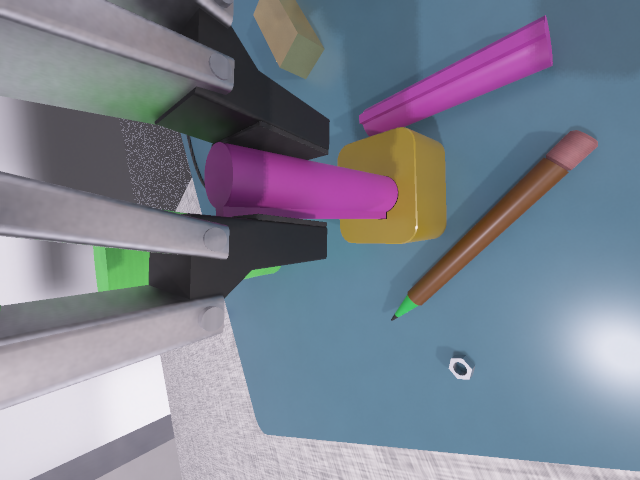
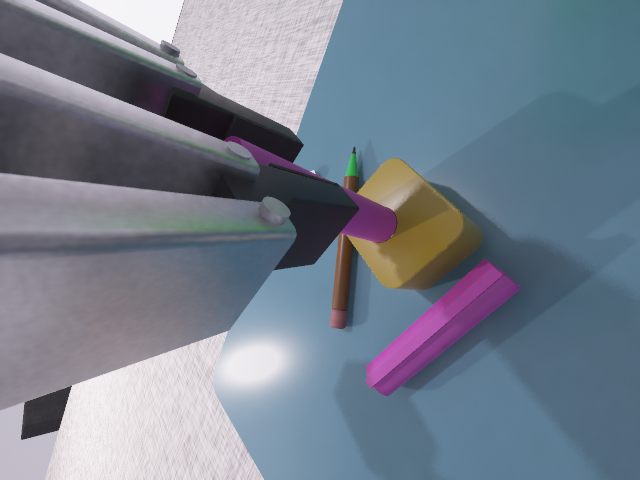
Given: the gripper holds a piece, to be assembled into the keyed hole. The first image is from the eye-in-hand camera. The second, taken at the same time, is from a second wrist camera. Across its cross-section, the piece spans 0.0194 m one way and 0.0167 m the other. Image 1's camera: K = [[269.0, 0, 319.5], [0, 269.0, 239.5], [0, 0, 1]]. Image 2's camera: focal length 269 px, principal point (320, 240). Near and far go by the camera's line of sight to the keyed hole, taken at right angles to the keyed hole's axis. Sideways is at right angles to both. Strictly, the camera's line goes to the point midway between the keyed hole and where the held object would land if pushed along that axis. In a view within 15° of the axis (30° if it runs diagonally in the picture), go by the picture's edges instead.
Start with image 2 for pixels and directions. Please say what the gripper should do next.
It's lined up and straight, so push it straight in.
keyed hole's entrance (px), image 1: (381, 194)
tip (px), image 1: (381, 194)
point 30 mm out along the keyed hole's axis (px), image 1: (337, 191)
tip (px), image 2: (379, 224)
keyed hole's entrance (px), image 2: (379, 224)
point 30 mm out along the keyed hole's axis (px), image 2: (340, 208)
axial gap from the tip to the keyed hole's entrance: 0.4 mm
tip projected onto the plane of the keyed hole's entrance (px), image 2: (380, 224)
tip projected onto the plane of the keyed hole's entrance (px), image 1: (381, 194)
